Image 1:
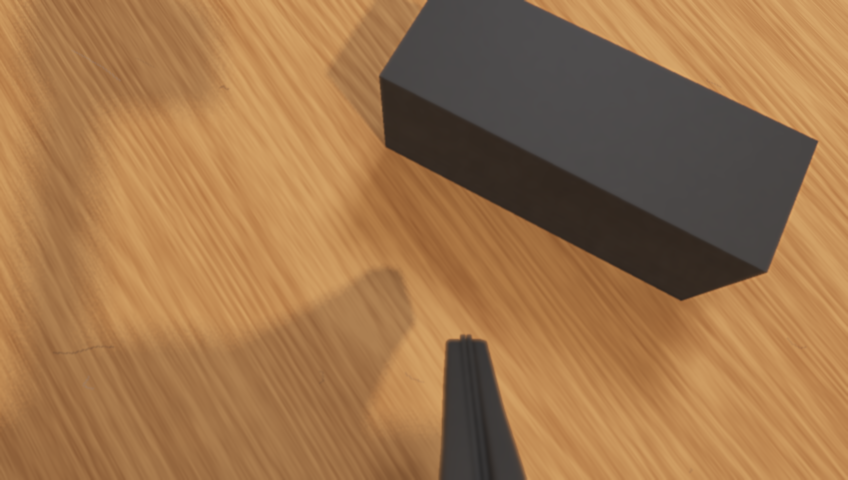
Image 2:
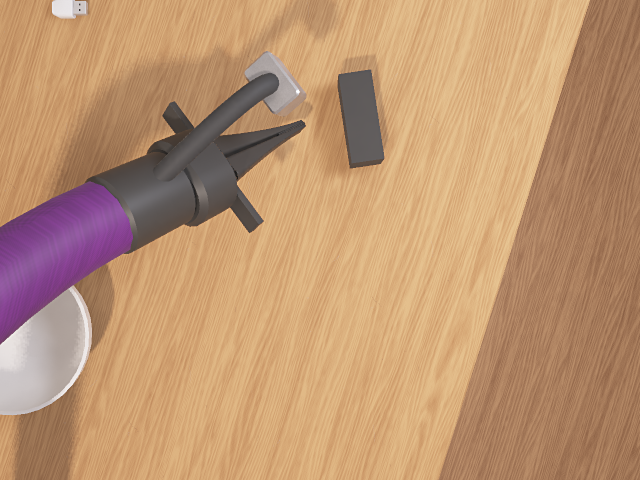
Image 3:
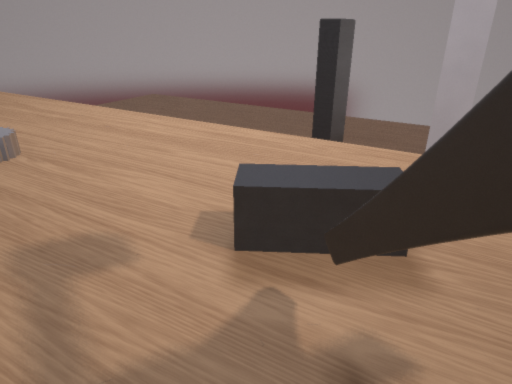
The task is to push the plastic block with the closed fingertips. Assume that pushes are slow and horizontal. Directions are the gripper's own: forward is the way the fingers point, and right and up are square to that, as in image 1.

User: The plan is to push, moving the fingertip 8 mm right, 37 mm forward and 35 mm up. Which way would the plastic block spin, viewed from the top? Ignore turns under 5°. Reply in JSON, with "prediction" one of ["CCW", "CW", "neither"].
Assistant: {"prediction": "CW"}

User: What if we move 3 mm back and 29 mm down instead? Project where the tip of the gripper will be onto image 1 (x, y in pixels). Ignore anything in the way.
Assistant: (455, 474)
